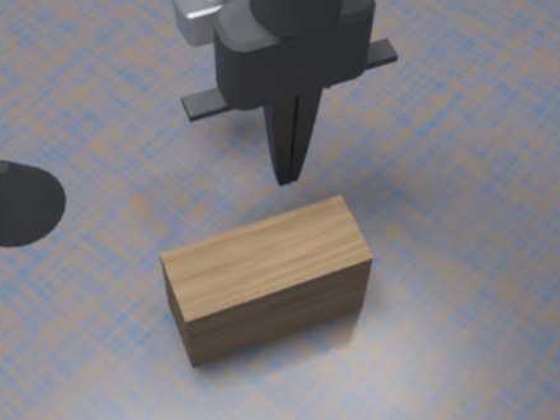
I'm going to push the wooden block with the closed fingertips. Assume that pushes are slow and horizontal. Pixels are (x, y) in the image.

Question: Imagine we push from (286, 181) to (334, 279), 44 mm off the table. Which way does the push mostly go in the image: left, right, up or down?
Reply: down

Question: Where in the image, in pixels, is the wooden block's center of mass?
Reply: (266, 282)

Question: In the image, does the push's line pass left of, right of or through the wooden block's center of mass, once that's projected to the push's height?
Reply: Right of it

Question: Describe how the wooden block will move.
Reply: It slides, and turns clockwise by about 35° (seen from above).
